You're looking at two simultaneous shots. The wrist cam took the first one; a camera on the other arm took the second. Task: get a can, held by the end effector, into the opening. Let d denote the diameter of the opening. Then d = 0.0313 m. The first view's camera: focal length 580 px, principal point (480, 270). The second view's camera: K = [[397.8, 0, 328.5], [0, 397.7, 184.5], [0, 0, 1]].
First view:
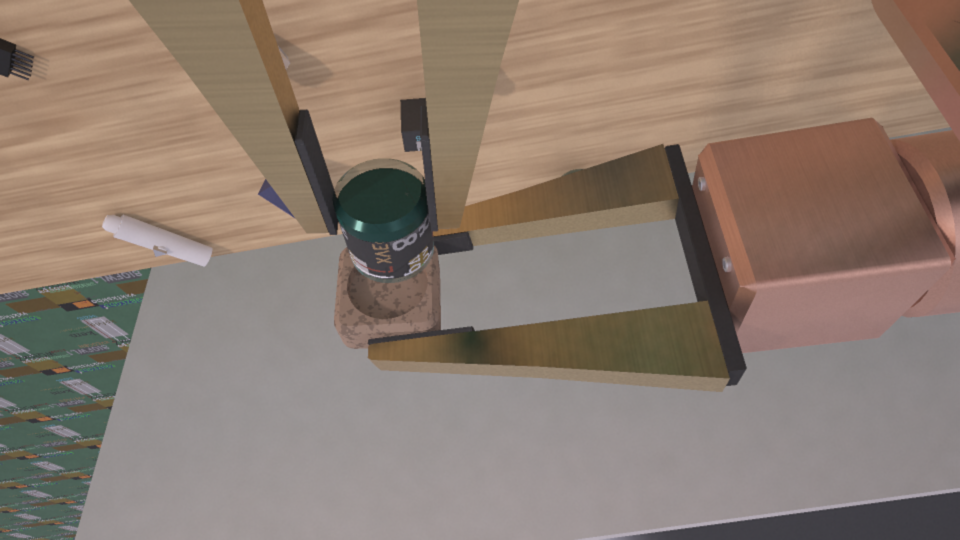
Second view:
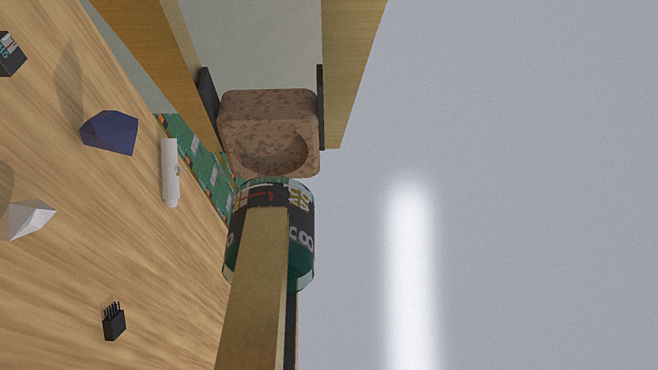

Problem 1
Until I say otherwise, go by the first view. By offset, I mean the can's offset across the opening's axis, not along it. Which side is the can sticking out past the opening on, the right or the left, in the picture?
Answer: right
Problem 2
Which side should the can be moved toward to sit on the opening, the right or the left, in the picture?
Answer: left
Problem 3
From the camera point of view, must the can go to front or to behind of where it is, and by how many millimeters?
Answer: To behind, 5.8 mm
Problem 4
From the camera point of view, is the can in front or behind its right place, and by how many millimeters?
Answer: In front, 5.8 mm
